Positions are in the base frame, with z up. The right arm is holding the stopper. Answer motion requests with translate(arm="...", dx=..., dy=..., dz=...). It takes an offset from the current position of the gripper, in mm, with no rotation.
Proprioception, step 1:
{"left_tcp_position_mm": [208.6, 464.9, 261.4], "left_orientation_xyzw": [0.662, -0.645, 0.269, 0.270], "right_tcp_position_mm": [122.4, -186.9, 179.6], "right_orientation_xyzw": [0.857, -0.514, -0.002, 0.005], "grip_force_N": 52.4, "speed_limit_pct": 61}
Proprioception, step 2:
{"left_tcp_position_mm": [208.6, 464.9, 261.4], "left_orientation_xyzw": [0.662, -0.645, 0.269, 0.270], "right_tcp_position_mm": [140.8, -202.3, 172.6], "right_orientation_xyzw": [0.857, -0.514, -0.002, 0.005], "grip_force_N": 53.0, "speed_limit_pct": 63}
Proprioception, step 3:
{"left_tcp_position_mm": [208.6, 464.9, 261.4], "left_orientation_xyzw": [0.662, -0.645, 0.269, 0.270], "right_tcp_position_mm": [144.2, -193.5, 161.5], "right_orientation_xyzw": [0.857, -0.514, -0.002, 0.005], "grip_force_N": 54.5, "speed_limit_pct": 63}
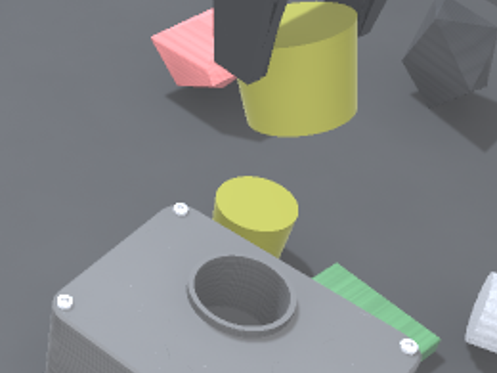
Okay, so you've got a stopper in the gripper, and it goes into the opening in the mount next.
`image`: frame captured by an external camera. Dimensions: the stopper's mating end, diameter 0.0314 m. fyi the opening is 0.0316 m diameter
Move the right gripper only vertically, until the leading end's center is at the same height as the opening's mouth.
translate(arm="right", dx=0.0, dy=0.0, dz=-76.9)
